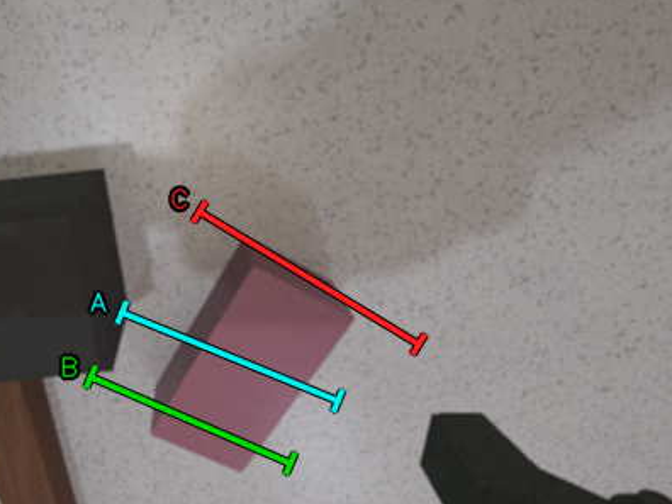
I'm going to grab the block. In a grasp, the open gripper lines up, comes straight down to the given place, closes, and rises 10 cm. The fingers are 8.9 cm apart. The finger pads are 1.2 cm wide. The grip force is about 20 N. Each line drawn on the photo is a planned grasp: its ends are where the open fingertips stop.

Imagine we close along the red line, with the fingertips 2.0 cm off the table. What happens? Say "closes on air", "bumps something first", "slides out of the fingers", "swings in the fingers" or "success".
success
